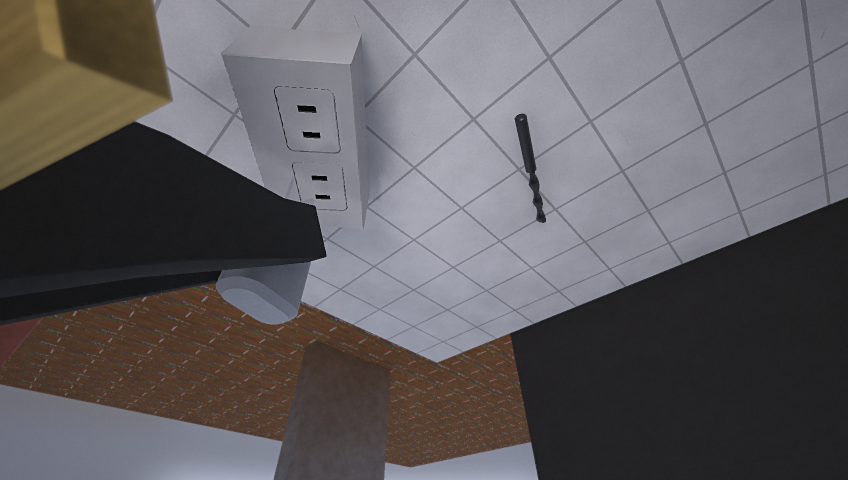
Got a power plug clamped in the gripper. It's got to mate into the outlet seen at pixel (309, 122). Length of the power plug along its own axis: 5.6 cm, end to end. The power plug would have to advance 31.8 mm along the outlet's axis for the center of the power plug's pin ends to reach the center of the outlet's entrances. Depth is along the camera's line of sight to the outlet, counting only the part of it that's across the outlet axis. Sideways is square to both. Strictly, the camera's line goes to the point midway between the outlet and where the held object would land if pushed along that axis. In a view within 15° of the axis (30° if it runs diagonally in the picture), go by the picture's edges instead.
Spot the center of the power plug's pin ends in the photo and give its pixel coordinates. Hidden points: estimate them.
(298, 190)
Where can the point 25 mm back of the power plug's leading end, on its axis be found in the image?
(282, 234)
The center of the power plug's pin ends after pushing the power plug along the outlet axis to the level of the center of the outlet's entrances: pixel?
(314, 148)
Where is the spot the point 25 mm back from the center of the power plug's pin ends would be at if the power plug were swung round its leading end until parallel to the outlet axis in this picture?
(281, 232)
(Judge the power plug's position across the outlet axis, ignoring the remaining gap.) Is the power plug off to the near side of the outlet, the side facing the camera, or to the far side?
far
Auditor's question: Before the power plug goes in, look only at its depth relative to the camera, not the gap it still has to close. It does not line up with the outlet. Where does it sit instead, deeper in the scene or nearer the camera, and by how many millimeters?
Deeper in the scene, 12.0 mm
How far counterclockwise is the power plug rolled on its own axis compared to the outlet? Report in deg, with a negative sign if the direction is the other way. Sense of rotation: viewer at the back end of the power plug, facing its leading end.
27
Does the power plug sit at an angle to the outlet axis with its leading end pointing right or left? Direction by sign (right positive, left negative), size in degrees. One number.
-1
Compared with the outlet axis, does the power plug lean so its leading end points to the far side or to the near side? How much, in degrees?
2 deg to the near side
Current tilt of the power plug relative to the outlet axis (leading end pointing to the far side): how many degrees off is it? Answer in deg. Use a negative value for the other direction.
-2
